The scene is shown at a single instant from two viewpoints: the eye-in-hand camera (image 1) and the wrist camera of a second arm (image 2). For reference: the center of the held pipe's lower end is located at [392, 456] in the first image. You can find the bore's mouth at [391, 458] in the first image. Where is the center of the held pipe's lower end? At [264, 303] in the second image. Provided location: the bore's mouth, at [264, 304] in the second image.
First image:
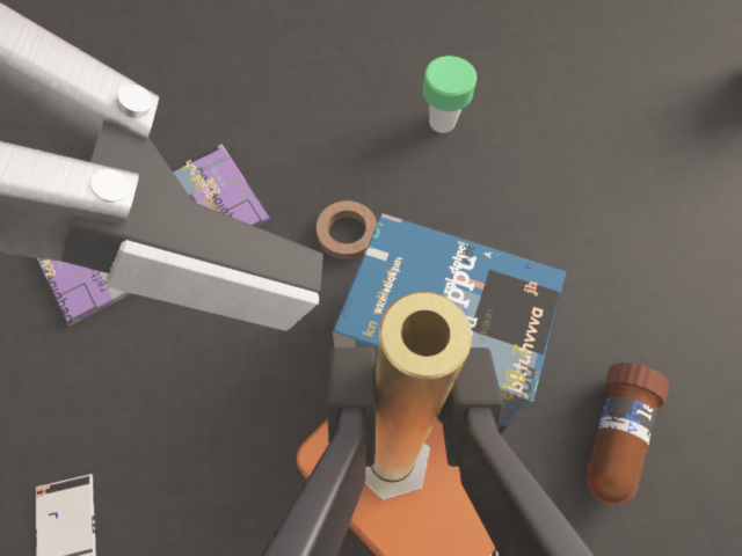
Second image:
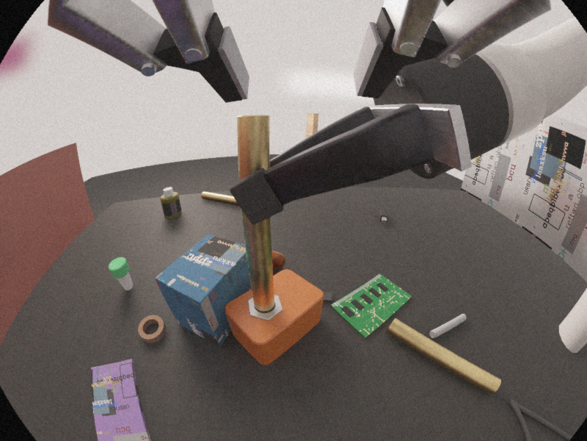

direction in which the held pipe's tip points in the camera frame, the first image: [-0.01, 0.43, 0.90]
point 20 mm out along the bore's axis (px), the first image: [394, 448]
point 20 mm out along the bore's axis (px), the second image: [262, 286]
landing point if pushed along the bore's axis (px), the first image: [392, 457]
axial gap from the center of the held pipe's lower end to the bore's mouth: 2.0 mm
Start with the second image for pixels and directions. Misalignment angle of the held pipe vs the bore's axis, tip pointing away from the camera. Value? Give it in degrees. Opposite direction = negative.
0
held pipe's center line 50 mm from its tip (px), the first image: [400, 427]
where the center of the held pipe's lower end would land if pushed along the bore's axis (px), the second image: [264, 304]
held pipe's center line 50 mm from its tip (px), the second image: [258, 249]
